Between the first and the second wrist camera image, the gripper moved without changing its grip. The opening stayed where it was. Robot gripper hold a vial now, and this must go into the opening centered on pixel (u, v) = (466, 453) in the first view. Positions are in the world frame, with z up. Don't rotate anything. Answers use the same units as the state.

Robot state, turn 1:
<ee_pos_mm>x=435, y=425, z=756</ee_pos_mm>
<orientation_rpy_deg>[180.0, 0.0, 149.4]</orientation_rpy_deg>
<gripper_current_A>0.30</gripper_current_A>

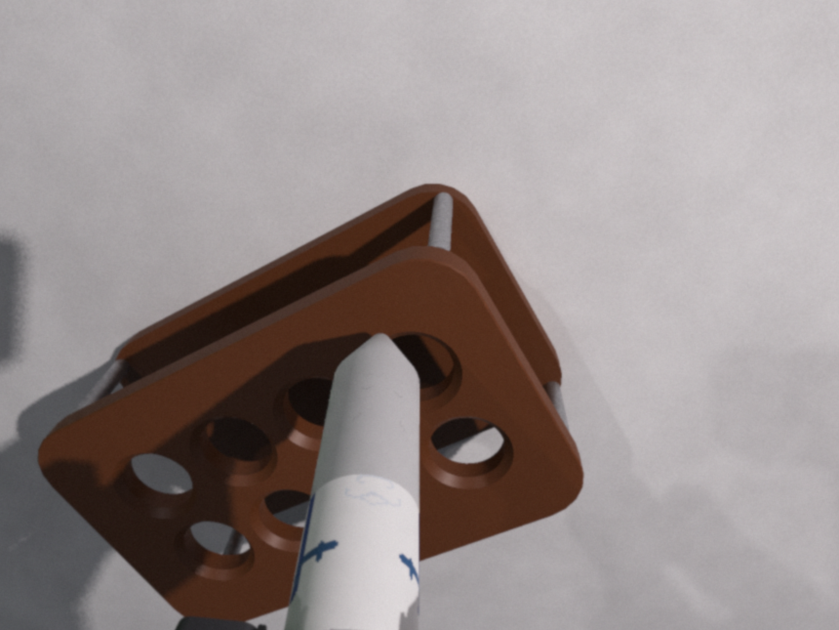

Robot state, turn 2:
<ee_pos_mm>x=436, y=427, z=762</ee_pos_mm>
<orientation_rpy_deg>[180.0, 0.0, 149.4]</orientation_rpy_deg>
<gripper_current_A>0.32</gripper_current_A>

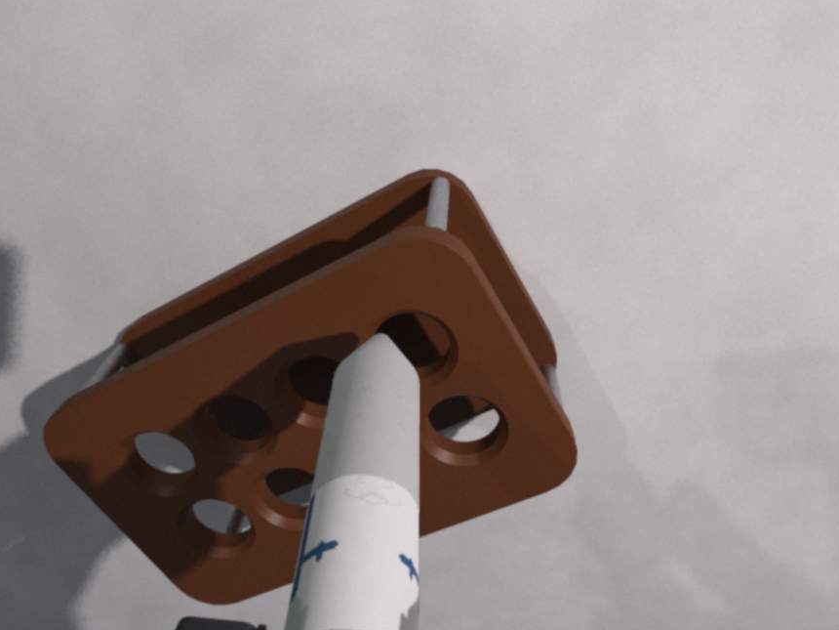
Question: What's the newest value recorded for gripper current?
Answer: 0.32 A

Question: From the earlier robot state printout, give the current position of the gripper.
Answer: x=436, y=427, z=762
